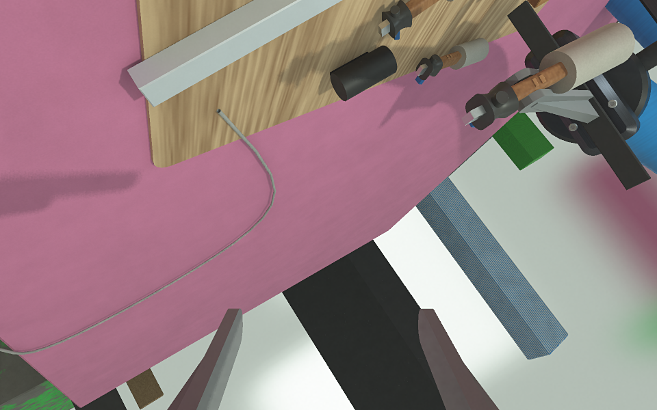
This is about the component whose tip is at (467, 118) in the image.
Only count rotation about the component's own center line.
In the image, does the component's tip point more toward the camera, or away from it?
toward
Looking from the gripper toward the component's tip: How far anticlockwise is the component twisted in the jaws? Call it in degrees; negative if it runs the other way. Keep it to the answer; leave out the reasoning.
5
